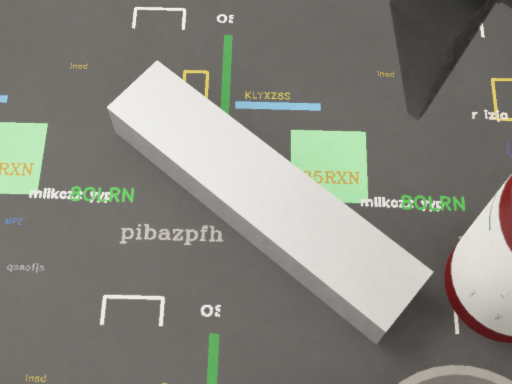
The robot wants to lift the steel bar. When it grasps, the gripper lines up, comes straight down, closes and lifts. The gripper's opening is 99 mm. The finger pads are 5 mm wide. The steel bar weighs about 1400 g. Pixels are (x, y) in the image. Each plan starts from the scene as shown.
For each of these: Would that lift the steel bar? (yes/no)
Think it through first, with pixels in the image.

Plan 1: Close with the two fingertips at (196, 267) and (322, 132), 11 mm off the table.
Way in: clear.
The fingers overlap it by 17 mm from their tips.
Width at the pads: 37 mm
Once gripped, the pads press on it head-on.
Weight: about 1400 g
Center of mass: (262, 196), 2 mm horizontally from the middle of where it's gripped
The pads can hold that.
Answer: yes

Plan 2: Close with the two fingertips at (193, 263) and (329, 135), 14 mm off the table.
Way in: clear.
The fingers overlap it by 14 mm from their tips.
Width at the pads: 37 mm
Once gripped, the pads press on it head-on.
Weight: about 1400 g
Center of mass: (262, 196), 1 mm horizontally from the middle of where it's gripped
The pads can hold that.
Answer: yes

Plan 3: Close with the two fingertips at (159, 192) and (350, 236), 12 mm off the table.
Way in: a finger hits the steel bar at (364, 224).
Answer: no

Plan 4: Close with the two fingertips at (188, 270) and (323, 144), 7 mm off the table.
Way in: clear.
The fingers overlap it by 21 mm from their tips.
Width at the pads: 37 mm
Once gripped, the pads press on it head-on.
Weight: about 1400 g
Center of mass: (262, 196), 1 mm horizontally from the middle of where it's gripped
The pads can hold that.
Answer: yes

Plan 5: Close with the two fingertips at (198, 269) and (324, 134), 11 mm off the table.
Way in: clear.
The fingers overlap it by 17 mm from their tips.
Width at the pads: 37 mm
Once gripped, the pads press on it head-on.
Weight: about 1400 g
Center of mass: (262, 196), 1 mm horizontally from the middle of where it's gripped
The pads can hold that.
Answer: yes
